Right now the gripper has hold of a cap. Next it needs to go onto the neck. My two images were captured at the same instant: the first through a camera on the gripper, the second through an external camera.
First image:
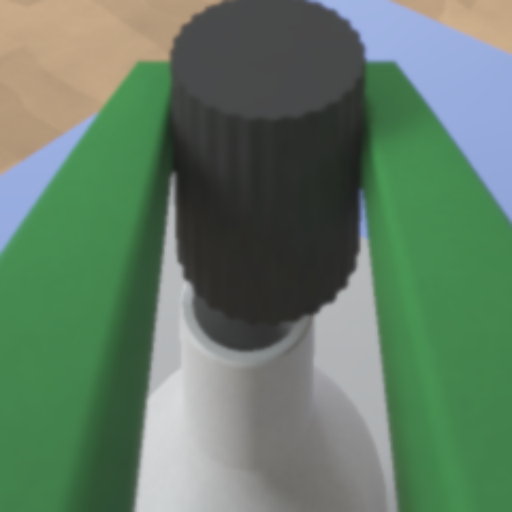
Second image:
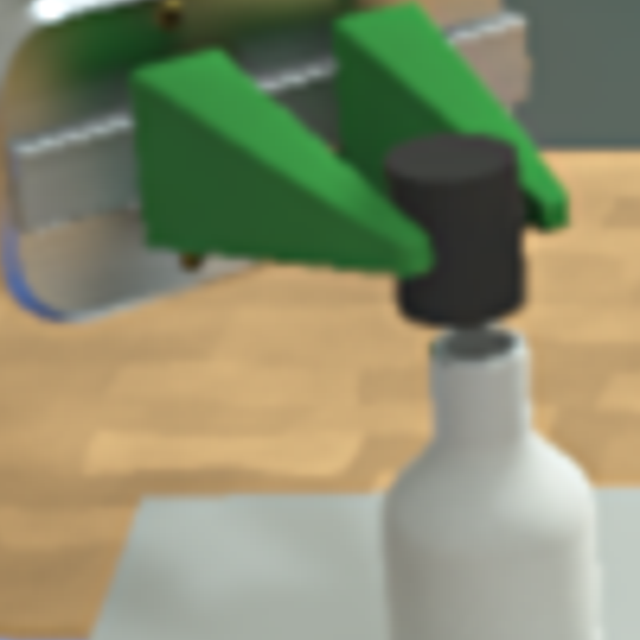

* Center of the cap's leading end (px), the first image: (267, 238)
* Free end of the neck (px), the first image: (247, 298)
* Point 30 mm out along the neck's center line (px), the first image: (246, 75)
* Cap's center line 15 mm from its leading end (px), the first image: (267, 128)
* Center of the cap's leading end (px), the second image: (462, 302)
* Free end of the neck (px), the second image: (476, 344)
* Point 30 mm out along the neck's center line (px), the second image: (466, 171)
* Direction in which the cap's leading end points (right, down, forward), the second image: [0.05, 0.96, 0.26]
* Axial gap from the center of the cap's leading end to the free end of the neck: 8.1 mm
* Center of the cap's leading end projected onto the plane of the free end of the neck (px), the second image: (465, 348)
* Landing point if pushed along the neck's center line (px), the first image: (267, 295)
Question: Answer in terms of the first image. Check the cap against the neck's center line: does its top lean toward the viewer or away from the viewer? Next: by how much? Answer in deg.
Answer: Toward, 1 degree
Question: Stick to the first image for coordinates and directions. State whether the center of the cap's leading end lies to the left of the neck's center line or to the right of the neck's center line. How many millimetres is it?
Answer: Right, 2.4 mm
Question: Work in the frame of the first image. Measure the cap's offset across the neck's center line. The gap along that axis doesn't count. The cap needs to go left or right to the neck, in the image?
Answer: Left
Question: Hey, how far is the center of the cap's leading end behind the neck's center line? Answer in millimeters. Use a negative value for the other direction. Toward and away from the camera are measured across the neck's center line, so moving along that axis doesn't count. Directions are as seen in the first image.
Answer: 0.4
